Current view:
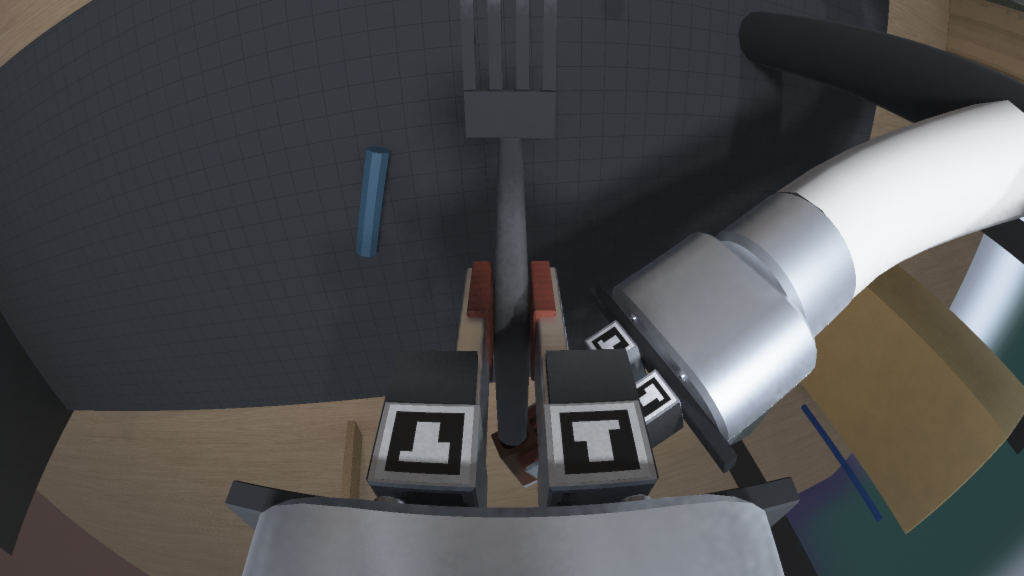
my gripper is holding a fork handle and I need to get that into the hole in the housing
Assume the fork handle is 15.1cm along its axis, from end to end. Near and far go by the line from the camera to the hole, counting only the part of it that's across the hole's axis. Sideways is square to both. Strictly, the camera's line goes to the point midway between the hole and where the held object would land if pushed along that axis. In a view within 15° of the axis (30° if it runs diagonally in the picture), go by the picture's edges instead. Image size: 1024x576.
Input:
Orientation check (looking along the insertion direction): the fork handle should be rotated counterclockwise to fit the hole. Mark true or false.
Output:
True
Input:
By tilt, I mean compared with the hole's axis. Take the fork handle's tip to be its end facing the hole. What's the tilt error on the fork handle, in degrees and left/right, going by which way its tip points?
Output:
17° left
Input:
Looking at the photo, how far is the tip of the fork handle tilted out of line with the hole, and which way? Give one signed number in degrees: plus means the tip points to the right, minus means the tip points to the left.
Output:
-17°
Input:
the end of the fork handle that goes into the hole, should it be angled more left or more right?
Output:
right
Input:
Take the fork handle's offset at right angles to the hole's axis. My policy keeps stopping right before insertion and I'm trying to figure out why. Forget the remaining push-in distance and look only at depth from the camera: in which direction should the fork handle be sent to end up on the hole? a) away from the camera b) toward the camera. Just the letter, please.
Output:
a
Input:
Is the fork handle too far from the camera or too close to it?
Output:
Too close to the camera, by 4.0 mm.
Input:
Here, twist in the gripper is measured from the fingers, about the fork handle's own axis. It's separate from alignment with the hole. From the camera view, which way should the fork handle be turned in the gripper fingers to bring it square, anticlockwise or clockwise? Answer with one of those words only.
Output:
anticlockwise
